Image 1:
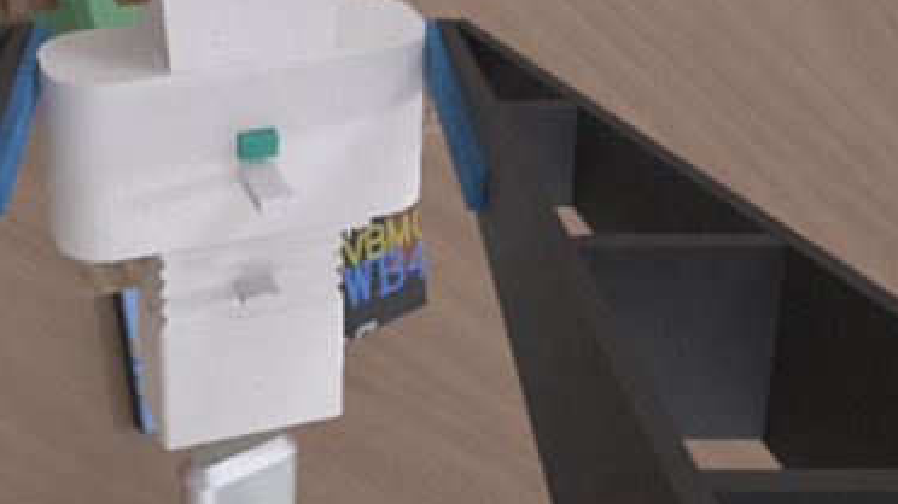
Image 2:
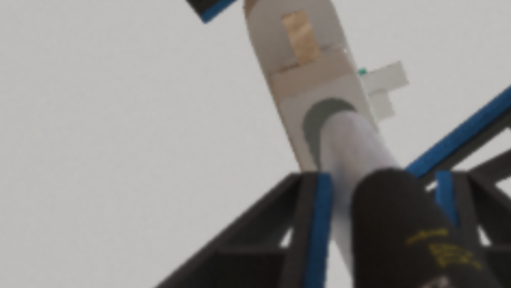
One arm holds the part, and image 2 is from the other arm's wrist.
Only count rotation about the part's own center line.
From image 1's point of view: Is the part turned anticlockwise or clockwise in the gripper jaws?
Anticlockwise
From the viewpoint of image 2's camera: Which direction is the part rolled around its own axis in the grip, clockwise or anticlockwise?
Clockwise
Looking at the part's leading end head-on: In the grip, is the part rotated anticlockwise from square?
No
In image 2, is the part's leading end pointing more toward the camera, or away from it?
Toward
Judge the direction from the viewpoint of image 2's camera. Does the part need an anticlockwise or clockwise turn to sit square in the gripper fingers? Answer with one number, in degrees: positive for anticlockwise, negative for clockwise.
17
